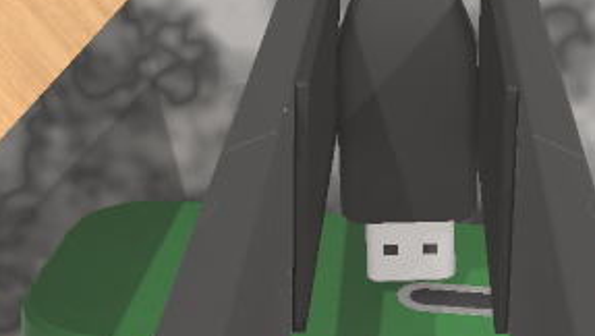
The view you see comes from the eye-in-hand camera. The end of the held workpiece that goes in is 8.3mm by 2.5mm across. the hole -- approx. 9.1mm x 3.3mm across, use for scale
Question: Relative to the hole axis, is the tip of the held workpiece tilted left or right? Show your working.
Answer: Tip at (411, 275)
20 mm back along its center line: (407, 76)
If it were straight, that would be at (427, 78)
The difference has a component of 20.4 px left
At about 10.92 px/mm, that's 20.4 / 10.92 = 1.9 mm
Its rear end leans asin(1.9 / 20) = 5° that way, so its tip points right
Answer: right
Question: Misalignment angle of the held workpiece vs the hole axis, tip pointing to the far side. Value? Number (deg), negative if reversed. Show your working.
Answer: Tip at (411, 275)
20 mm back along its center line: (407, 76)
If it were straight, that would be at (427, 78)
The difference has a component of 1.2 px to the far side
At about 3.72 px/mm, that's 1.2 / 3.72 = 0.3 mm
Its rear end leans asin(0.3 / 20) = 1° that way, so its tip points to the near side
Answer: -1
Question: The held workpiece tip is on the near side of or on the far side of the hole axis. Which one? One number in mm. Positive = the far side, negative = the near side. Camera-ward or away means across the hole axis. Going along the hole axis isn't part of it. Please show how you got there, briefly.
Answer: Tip at (411, 275), hole at (456, 299)
Gap along the axis ≈ 2.3 mm
Pushed straight in, it lands at (409, 297)
Its miss has a component of 1.5 px to the near side
Scale that way ≈ 5.08 px/mm
Offset = 1.5 / 5.08 = 0.3 mm
Answer: -0.3
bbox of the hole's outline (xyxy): [409, 288, 503, 309]
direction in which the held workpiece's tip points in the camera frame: [0.00, 0.97, 0.25]
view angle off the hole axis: 62°
